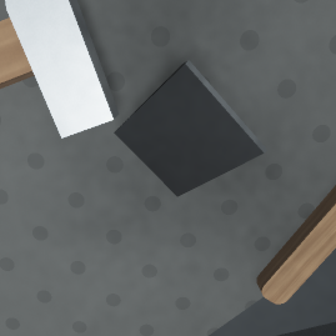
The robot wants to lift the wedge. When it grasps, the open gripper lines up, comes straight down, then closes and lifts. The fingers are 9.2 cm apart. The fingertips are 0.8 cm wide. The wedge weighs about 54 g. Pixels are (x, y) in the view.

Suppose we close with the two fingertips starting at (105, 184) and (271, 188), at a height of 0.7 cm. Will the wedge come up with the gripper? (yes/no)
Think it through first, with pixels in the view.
Way in: clear.
The fingers overlap it by 0.9 cm from their tips.
They meet a corner or a slope.
That's too steep for friction to hold.
Answer: no
